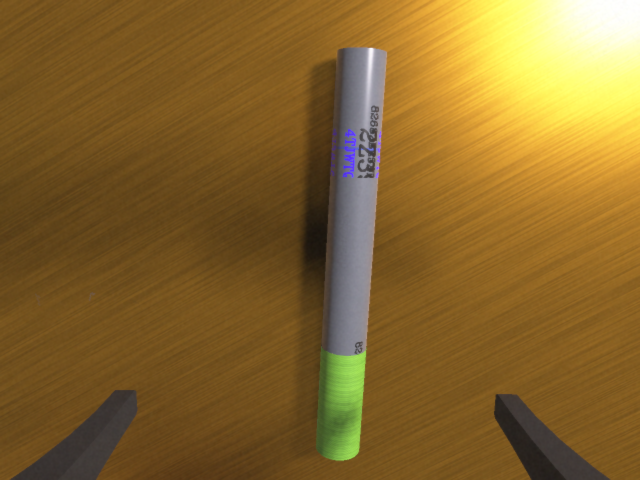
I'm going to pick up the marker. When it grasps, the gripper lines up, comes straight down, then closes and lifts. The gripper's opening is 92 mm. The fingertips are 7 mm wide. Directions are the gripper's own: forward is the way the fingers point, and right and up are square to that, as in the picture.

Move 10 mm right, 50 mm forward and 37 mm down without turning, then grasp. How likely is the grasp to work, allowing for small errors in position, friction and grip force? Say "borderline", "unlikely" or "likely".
likely

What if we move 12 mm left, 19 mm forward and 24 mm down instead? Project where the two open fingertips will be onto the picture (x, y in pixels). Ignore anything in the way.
[123, 440] and [426, 444]

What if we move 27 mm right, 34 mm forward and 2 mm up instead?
[257, 341] and [543, 344]

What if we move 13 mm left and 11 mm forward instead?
[102, 379] and [433, 383]

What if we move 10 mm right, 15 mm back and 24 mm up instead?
[152, 336] and [574, 341]
